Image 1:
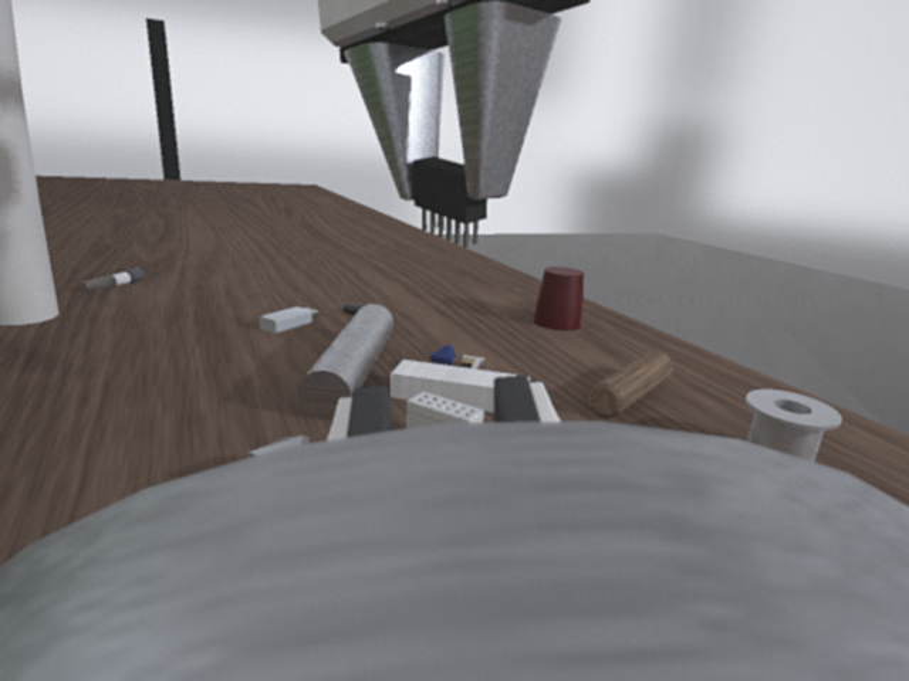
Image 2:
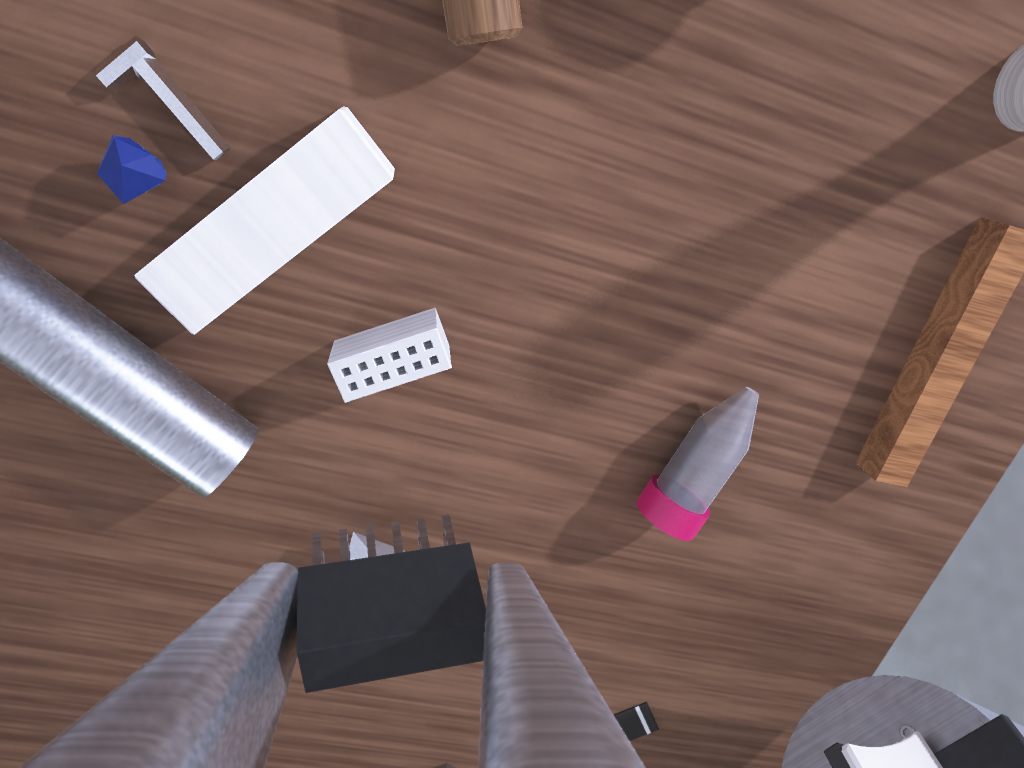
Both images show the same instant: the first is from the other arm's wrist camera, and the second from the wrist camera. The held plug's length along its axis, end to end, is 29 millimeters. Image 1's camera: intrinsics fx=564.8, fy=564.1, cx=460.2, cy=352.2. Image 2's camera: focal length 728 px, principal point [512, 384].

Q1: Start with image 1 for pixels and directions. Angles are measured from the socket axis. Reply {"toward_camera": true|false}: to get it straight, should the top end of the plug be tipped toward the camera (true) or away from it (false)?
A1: {"toward_camera": false}
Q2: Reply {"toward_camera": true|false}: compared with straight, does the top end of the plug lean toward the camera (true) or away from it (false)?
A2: {"toward_camera": true}
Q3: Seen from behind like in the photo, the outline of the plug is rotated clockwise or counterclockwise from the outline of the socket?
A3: clockwise
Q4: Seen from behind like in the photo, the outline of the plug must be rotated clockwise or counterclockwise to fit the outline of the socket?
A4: counterclockwise
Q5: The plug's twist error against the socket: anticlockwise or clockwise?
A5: The twist error is clockwise.
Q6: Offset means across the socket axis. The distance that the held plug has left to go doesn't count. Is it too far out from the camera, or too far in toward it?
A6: Too far in toward the camera, 4 mm.
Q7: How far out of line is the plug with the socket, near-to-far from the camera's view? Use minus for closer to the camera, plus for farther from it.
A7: -4 mm
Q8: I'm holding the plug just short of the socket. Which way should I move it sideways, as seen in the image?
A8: Right.
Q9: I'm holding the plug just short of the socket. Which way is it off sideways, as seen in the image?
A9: Left.
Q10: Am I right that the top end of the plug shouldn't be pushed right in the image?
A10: No
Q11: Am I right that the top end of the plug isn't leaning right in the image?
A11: Yes
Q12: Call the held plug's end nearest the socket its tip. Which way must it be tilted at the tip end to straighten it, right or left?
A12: left
